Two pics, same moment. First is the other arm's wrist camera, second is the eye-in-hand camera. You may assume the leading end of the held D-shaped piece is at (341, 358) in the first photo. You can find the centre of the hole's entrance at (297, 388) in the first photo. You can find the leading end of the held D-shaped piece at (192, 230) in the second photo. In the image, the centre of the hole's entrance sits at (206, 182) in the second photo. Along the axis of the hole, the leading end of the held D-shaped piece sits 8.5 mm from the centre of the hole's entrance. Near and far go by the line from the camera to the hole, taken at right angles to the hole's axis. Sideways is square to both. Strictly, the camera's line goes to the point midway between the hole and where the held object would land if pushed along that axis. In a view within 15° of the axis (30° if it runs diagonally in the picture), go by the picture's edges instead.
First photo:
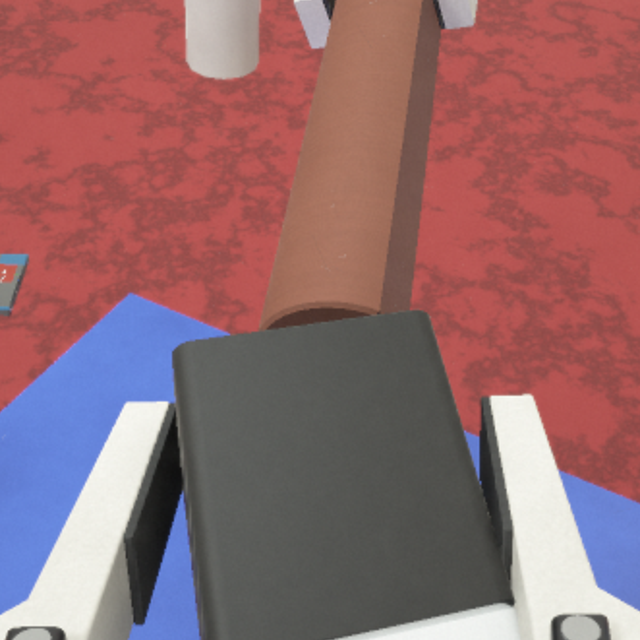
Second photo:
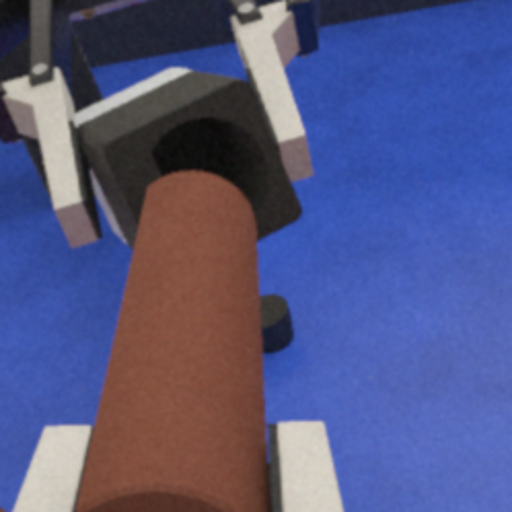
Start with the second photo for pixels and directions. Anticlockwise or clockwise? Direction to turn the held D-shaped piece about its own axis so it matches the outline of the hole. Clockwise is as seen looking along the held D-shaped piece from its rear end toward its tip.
Anticlockwise
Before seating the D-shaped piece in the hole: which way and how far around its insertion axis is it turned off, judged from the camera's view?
clockwise 15°
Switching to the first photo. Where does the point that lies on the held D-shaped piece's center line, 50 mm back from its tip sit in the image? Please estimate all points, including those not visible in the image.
(372, 169)
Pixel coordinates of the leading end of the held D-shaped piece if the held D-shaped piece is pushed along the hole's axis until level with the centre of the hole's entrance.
(350, 399)
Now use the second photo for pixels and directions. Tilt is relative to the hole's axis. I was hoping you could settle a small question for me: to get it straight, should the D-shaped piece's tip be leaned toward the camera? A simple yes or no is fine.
Yes
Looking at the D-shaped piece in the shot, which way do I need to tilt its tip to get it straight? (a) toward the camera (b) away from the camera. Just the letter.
a
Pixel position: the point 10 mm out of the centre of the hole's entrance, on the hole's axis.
(217, 187)
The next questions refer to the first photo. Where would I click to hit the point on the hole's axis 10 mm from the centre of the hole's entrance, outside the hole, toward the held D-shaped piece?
(288, 338)
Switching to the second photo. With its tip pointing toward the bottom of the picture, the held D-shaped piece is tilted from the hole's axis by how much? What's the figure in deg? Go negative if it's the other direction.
-19
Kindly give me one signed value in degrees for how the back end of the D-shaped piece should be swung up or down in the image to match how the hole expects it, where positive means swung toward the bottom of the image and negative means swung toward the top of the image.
-19°
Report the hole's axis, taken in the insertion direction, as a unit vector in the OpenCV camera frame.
[-0.30, -0.14, 0.94]
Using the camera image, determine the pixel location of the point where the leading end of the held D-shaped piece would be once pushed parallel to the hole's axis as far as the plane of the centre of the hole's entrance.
(183, 224)
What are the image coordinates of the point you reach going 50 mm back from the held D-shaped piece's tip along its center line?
(183, 321)
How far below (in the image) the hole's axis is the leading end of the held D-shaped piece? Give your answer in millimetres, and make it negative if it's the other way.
+12.5
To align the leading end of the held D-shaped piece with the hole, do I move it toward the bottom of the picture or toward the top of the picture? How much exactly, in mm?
Up, 12.5 mm
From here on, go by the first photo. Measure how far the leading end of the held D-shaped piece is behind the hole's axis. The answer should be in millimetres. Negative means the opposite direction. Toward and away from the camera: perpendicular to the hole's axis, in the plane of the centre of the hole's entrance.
+9.1
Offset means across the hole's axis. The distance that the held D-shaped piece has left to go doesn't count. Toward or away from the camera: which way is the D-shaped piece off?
Away from the camera
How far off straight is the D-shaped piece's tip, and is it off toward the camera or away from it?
7°, toward the camera
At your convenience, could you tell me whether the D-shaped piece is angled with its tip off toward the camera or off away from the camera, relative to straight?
Toward
